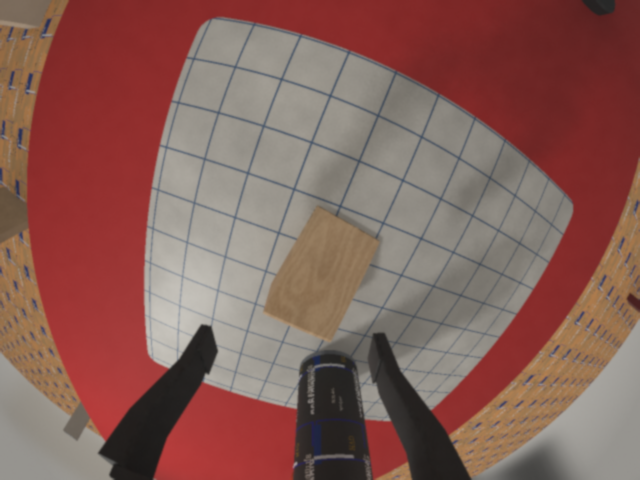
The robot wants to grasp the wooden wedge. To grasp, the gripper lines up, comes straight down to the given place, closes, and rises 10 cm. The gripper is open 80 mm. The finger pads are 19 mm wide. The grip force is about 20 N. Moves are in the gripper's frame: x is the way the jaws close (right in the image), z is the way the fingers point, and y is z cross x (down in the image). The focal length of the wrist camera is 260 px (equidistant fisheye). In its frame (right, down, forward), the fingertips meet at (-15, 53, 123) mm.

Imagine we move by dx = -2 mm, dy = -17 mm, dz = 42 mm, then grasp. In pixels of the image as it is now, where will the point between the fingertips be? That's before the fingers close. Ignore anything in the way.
(293, 275)

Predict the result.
It slips out of the fingers as they lift.

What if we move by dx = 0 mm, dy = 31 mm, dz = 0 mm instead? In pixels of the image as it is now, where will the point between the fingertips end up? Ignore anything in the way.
(292, 381)

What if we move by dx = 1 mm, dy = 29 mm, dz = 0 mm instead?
(294, 379)

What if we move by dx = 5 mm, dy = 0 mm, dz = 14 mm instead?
(301, 328)

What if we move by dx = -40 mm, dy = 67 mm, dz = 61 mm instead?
(251, 346)

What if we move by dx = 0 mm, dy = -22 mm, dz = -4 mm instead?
(288, 316)

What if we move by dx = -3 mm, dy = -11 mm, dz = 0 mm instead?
(284, 329)

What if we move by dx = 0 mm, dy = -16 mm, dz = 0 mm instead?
(289, 321)

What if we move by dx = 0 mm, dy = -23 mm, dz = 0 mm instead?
(289, 309)
